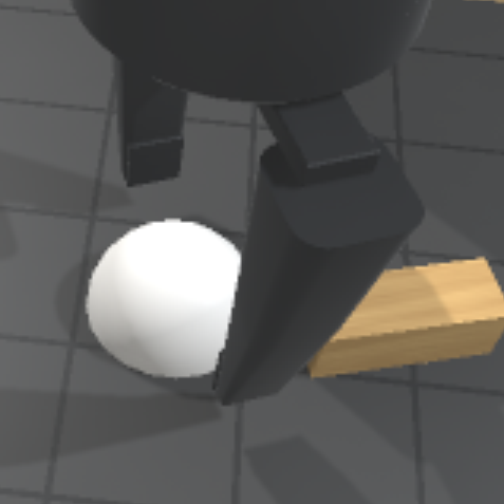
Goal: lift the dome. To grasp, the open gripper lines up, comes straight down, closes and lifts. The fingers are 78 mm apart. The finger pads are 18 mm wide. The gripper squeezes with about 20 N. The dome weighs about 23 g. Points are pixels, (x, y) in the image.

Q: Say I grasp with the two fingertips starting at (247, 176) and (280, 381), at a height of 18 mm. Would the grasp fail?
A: Yes
